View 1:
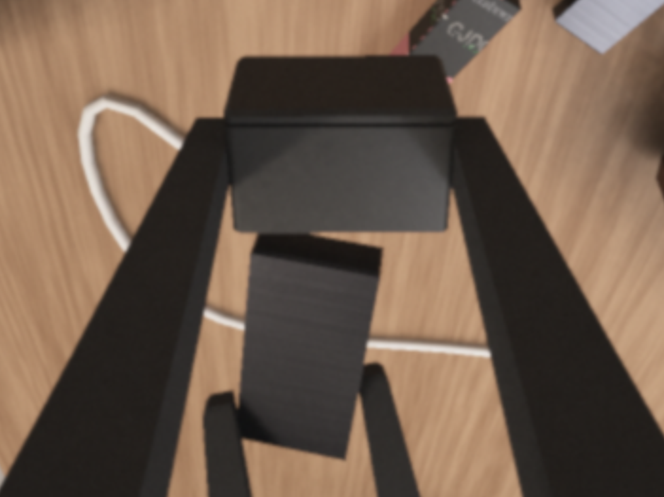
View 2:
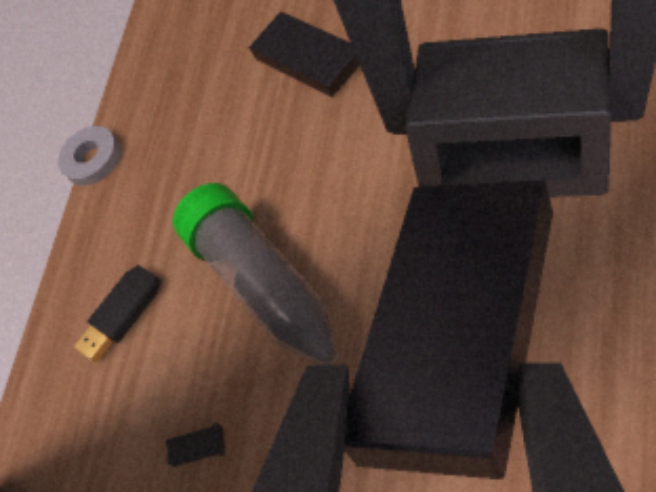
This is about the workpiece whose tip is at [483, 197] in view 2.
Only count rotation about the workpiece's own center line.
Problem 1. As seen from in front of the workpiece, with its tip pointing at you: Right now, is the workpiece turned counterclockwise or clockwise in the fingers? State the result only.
Clockwise

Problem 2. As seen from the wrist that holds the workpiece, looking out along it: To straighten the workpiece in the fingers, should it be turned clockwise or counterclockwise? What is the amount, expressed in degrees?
16° clockwise

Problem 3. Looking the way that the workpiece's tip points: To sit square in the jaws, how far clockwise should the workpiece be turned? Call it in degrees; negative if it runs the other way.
+16
